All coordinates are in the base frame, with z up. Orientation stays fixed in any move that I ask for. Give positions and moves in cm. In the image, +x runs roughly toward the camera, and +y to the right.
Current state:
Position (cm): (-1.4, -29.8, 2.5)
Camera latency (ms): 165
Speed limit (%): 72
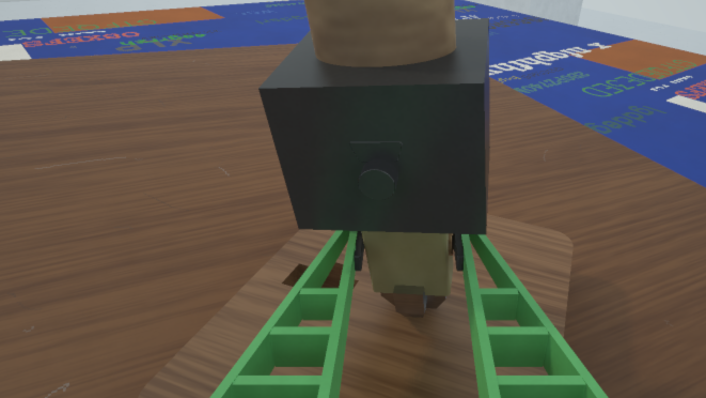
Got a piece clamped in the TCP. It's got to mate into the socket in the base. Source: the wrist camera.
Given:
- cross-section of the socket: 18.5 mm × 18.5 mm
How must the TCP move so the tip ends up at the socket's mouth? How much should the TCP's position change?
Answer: (-0.7, -2.6, -0.2)
